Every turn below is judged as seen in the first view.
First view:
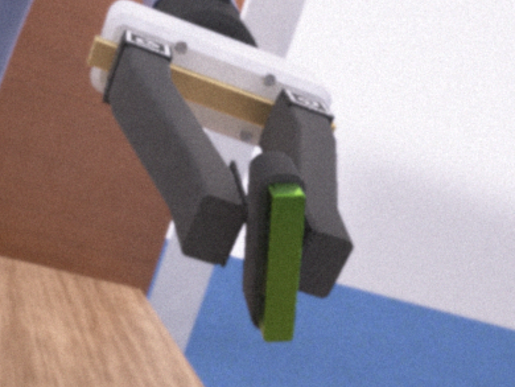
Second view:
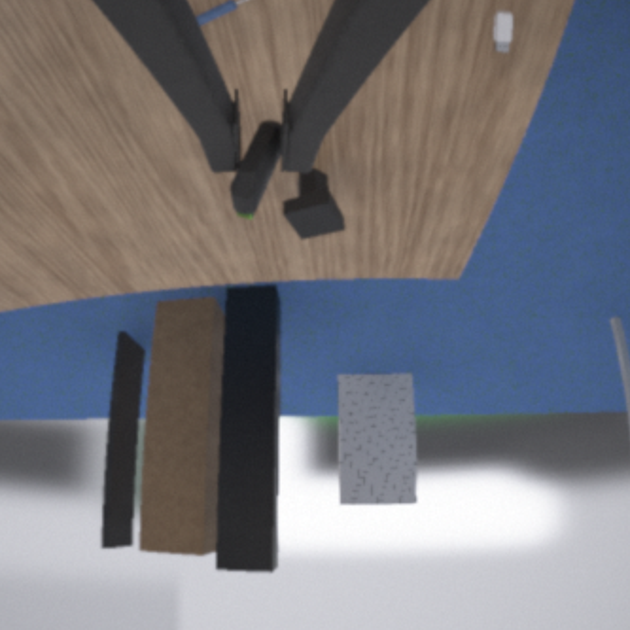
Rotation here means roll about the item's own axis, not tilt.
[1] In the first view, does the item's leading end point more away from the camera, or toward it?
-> toward
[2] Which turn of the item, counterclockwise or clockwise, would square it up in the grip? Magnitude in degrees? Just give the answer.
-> clockwise, 20°
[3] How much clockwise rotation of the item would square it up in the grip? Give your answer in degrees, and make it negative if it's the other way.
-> 20
